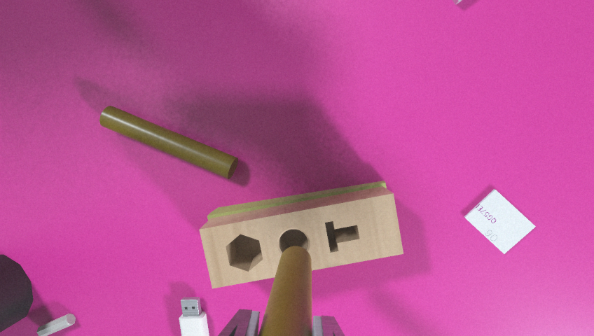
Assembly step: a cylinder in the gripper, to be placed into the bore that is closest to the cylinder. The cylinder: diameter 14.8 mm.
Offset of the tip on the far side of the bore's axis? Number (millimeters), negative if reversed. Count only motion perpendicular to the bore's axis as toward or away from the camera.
0.3

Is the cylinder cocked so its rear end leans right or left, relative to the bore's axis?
left

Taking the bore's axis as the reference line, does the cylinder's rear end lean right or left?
left

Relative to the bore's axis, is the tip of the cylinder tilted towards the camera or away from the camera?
away

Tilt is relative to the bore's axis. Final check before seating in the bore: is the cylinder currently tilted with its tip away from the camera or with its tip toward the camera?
It is tilted with its tip 4° away from the camera.
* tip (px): [295, 261]
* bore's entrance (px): [293, 243]
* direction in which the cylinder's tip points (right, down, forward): [0.03, -0.04, 1.00]
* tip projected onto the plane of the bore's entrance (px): [296, 244]
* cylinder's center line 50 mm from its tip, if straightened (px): [293, 314]
